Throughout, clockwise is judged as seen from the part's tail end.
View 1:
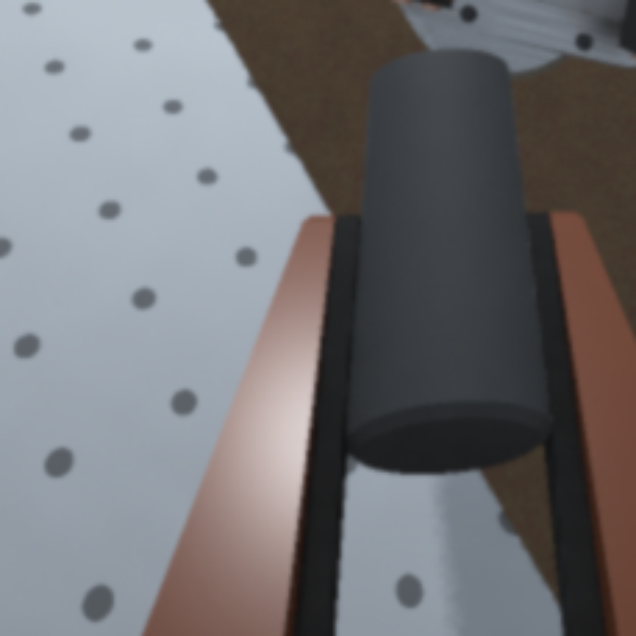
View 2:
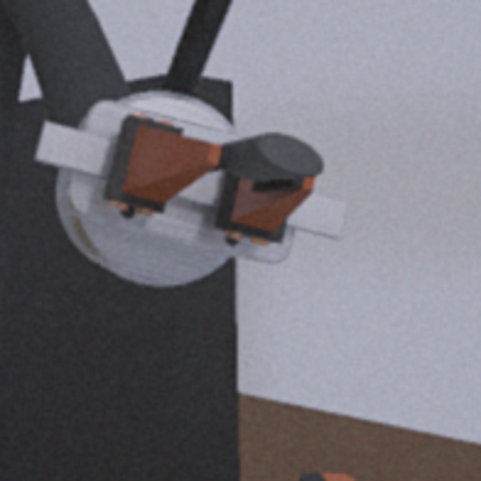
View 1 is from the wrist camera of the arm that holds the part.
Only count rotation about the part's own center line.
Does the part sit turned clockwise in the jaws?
No
